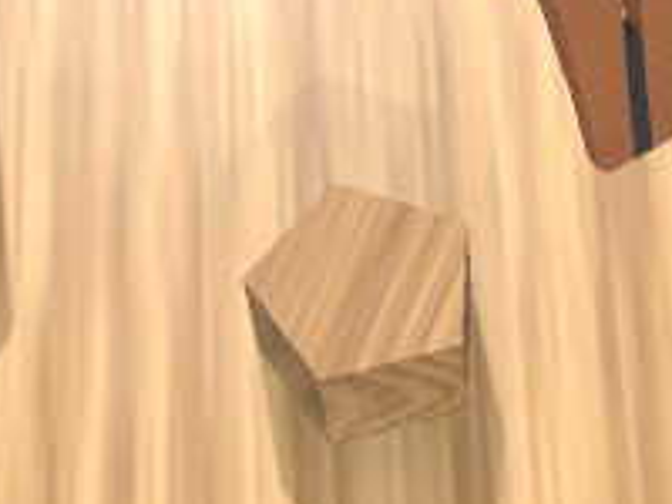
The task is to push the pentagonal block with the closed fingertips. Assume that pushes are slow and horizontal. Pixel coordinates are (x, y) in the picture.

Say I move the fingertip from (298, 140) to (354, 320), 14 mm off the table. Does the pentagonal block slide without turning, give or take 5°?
Yes
